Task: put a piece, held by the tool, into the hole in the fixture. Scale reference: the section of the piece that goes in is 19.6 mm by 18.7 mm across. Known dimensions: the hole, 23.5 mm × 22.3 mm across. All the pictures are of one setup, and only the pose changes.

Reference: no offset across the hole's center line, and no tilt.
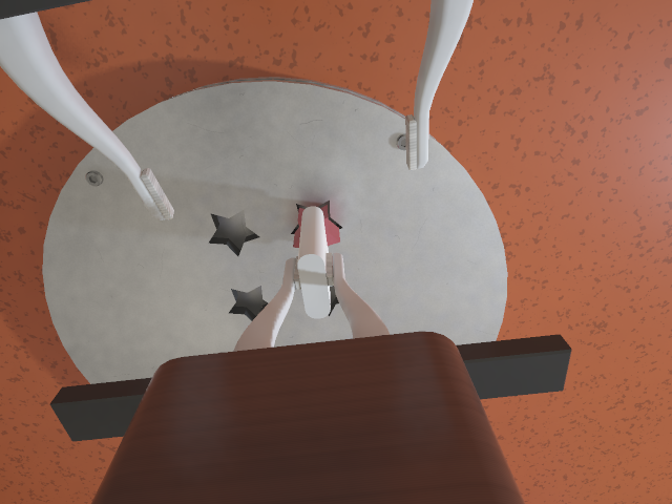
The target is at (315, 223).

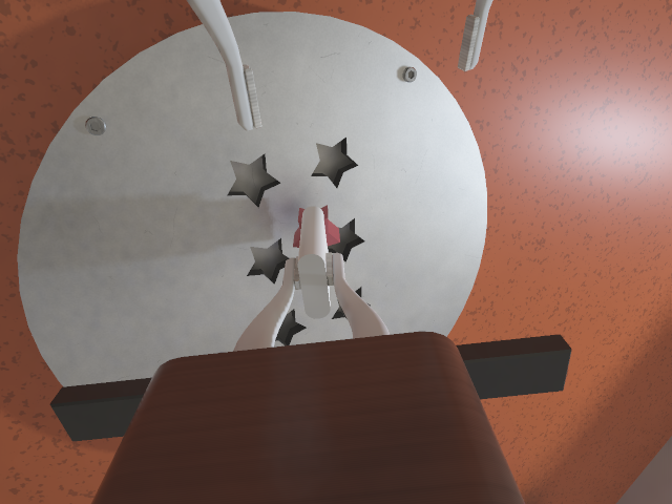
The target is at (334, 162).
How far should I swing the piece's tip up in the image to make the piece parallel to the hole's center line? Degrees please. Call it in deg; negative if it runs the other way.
-4

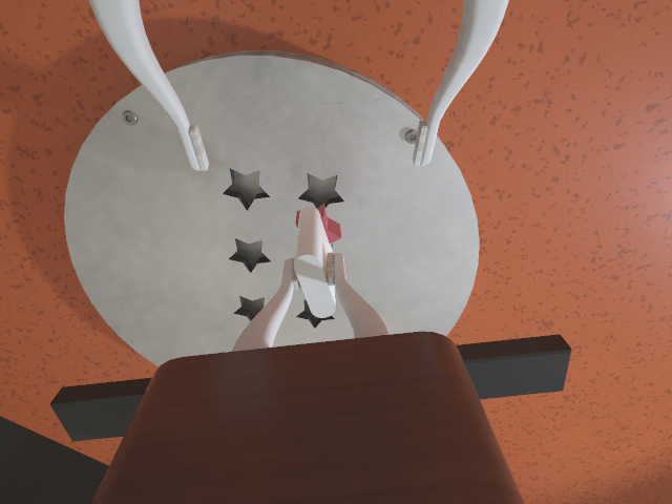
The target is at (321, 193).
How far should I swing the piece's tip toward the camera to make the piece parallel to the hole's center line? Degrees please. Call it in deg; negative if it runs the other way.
5

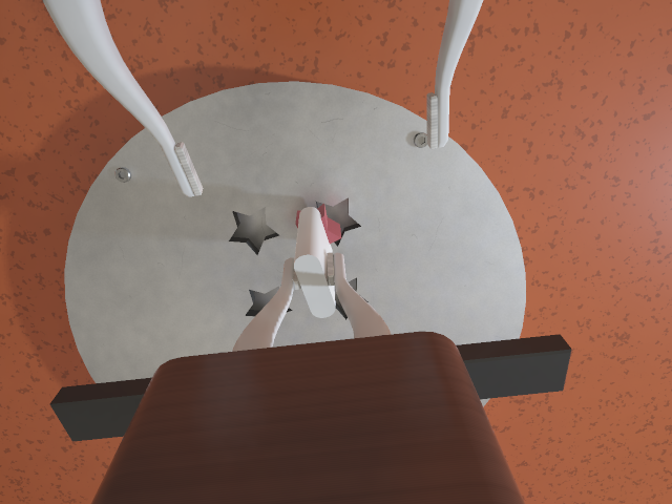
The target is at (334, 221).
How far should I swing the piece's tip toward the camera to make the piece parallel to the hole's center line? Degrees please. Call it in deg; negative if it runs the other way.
-7

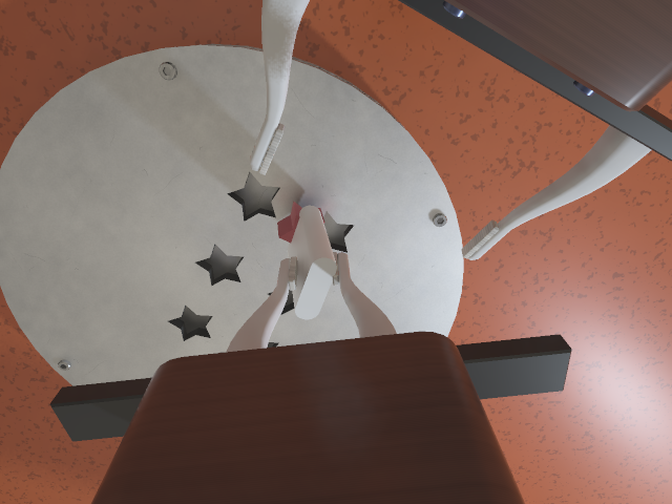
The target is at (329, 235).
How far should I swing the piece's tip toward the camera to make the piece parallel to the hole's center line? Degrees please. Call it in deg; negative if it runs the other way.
-2

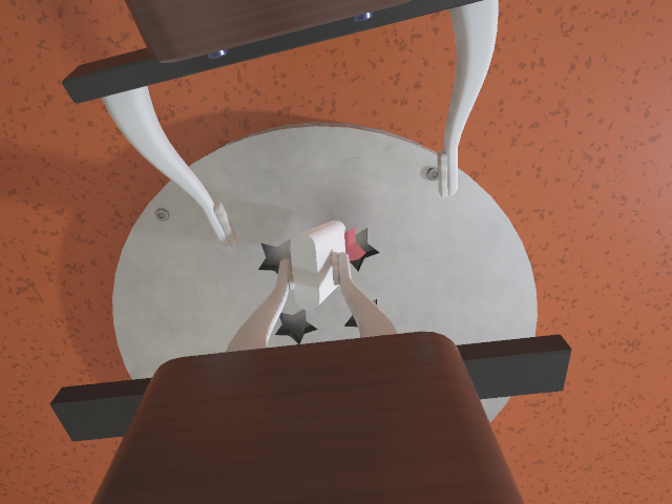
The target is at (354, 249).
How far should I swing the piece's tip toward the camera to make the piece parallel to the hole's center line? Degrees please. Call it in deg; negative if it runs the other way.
13

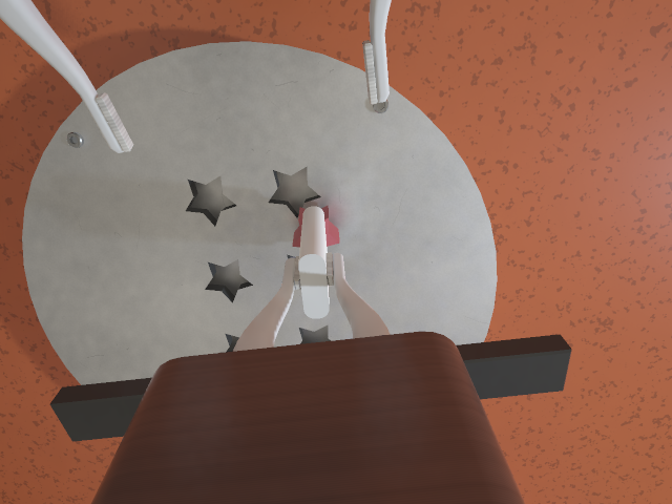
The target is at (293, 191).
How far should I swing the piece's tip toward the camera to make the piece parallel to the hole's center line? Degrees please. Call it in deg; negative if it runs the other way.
-5

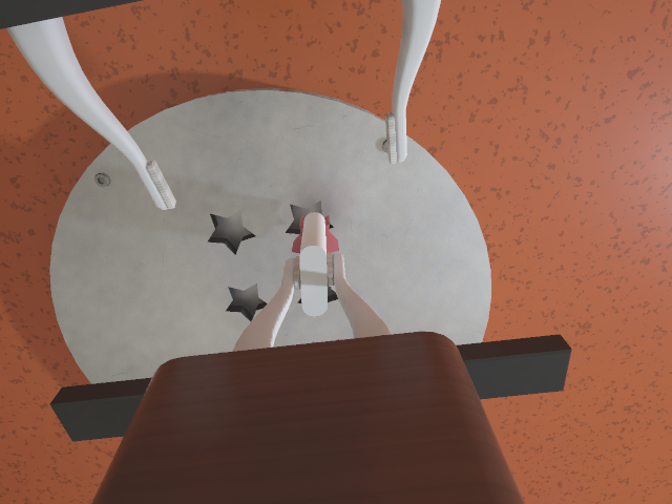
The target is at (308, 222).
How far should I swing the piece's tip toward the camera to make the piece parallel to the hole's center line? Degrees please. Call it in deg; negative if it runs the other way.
4
